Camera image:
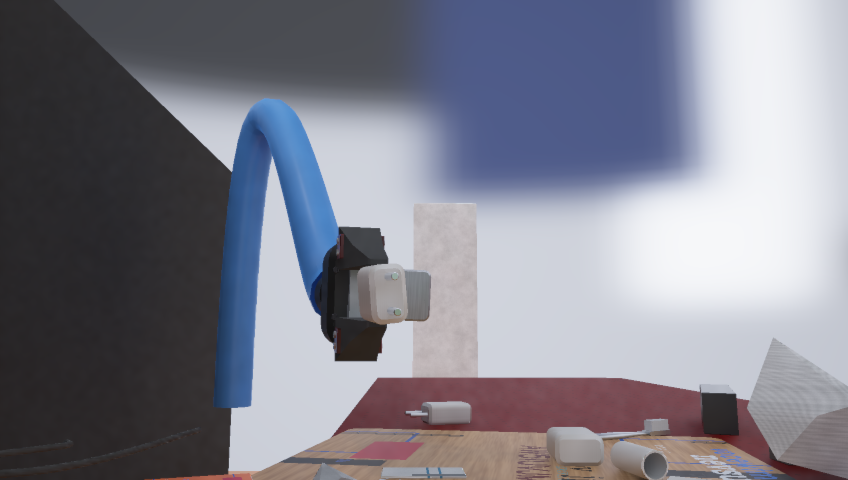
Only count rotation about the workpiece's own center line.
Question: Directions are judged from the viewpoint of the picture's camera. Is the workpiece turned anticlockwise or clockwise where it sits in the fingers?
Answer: anticlockwise

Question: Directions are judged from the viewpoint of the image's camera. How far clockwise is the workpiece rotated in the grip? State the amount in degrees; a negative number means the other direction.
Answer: -6
